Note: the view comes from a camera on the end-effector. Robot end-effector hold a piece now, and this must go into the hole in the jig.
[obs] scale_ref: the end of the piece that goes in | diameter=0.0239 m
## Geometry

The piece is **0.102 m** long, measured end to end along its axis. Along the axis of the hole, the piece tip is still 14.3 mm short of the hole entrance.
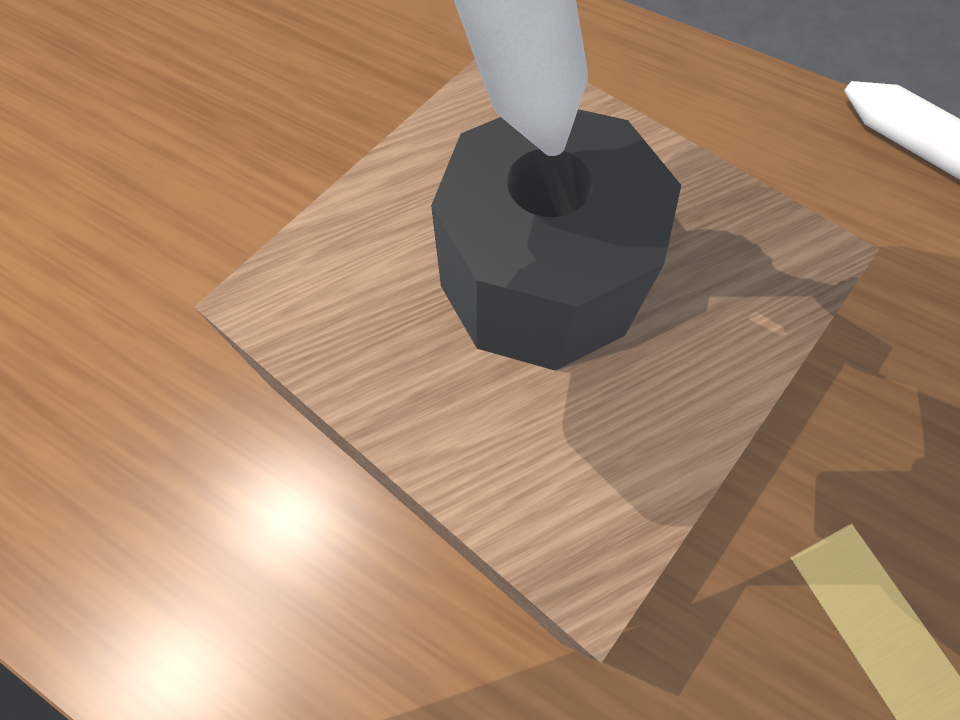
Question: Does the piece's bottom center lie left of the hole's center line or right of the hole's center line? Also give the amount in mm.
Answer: 0.3 mm left

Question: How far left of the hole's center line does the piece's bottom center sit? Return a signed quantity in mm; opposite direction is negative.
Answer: 0.3

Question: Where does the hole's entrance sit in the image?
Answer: [549, 181]

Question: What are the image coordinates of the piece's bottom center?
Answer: [554, 147]

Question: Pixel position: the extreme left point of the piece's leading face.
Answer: [543, 148]

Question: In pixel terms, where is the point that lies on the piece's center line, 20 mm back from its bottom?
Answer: [539, 89]

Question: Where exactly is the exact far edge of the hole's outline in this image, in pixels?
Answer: [555, 148]

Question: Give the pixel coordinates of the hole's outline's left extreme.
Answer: [507, 176]

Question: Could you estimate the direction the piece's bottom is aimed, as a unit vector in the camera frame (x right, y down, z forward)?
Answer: [0.31, 0.39, 0.87]

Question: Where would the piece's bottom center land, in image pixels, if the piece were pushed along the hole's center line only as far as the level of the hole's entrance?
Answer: [548, 182]

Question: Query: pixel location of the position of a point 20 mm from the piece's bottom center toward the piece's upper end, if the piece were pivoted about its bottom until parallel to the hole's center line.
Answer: [564, 88]
